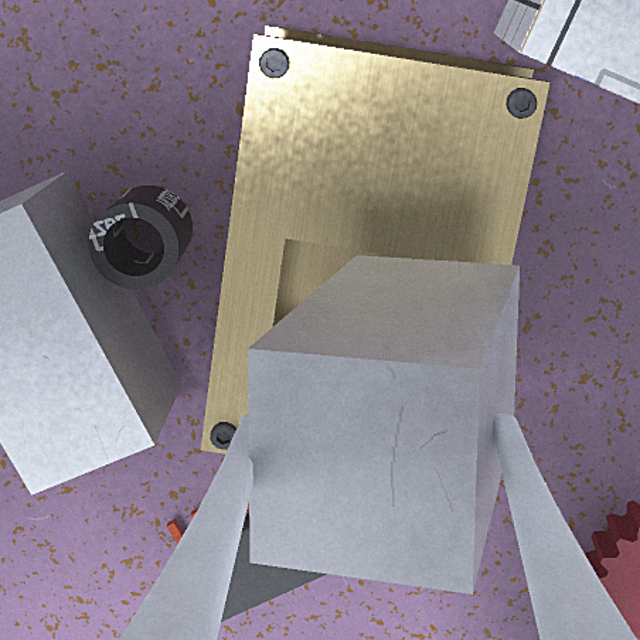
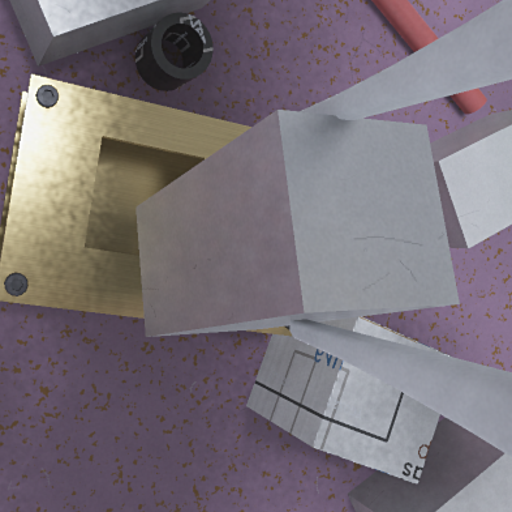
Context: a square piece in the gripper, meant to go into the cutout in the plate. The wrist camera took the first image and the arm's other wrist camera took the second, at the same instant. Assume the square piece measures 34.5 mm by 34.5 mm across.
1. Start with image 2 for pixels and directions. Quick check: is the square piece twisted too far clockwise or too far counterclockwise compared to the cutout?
counterclockwise
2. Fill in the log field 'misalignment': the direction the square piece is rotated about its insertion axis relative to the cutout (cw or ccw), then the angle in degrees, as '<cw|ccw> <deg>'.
ccw 9.3
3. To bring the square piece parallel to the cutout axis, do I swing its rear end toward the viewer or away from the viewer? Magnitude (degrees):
Toward, 5.0°
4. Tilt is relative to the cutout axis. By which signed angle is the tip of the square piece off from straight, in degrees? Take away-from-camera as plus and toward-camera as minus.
-5.0°
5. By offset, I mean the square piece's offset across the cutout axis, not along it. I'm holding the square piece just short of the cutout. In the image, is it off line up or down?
down
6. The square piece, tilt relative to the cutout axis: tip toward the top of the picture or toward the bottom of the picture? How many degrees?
Down, 13.0°
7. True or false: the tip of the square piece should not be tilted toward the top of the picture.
False
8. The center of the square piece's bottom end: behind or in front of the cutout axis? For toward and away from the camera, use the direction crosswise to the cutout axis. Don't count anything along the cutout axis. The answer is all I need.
Behind
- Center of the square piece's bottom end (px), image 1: [434, 339]
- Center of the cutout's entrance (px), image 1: [346, 317]
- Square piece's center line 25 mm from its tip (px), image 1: [412, 378]
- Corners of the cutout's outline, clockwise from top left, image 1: [285, 238], [429, 261], [405, 393], [265, 371]
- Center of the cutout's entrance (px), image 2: [146, 201]
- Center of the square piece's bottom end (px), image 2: [198, 269]
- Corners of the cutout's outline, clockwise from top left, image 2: [102, 135], [204, 157], [188, 263], [84, 247]
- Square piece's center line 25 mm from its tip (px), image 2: [246, 252]
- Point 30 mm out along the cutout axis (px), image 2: [180, 196]
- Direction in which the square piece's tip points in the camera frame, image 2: [-0.39, 0.22, 0.89]
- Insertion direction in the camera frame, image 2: [-0.31, 0.00, 0.95]
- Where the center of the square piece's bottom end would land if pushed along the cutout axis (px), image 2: [164, 263]
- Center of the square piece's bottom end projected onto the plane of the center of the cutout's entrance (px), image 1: [428, 293]
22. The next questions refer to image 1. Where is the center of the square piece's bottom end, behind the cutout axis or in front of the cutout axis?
In front
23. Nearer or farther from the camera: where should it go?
farther
